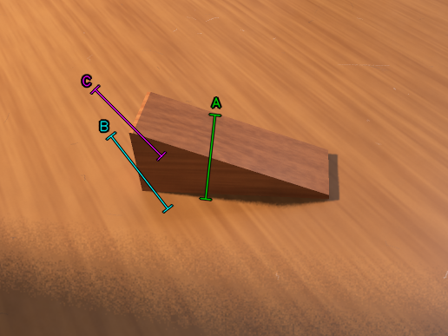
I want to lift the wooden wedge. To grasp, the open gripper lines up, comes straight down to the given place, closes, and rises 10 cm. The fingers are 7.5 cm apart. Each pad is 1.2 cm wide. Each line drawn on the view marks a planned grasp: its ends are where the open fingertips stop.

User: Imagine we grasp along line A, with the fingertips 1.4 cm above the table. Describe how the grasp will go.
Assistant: It's held firmly, and lifts cleanly.
